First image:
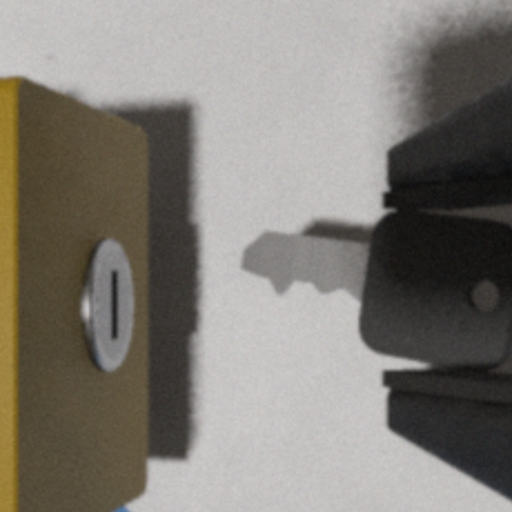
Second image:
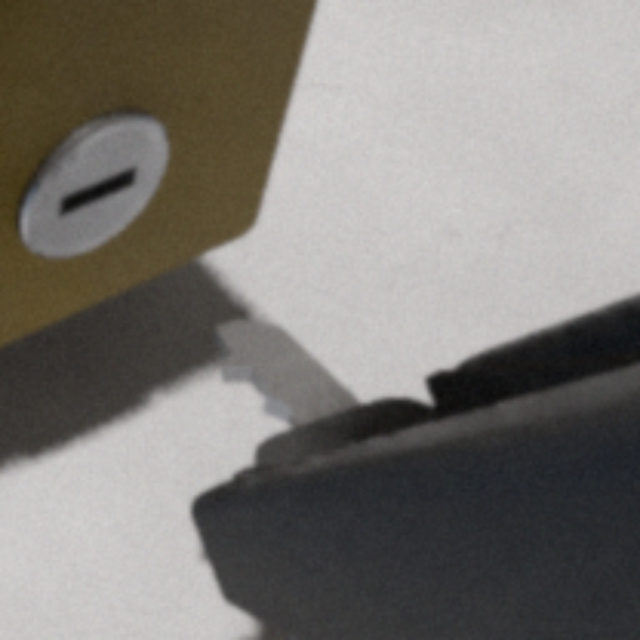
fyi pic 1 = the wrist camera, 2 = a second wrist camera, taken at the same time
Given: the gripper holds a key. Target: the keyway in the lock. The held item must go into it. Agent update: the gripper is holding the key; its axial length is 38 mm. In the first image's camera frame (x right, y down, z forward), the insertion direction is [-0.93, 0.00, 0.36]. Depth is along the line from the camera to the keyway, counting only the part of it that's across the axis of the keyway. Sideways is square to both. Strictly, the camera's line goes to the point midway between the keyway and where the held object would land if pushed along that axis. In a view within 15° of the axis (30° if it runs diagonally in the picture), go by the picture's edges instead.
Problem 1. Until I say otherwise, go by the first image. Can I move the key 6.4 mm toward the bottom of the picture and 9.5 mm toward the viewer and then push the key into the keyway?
No. Swing the key's rear end 9° toward the top of the picture and 15° away from the viewer, pivoting on its tip. Then make that move, and guide it straight in.
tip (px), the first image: (245, 259)
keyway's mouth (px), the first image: (113, 305)
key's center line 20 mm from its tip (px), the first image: (380, 280)
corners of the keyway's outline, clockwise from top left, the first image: (110, 270), (117, 270), (117, 339), (110, 340)
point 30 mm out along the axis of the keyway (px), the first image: (333, 306)
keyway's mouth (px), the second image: (97, 191)
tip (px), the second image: (227, 331)
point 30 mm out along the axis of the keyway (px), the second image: (279, 384)
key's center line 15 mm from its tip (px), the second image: (305, 409)
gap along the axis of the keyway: 16.4 mm
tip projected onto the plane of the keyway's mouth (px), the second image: (135, 233)
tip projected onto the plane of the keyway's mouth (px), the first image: (134, 260)
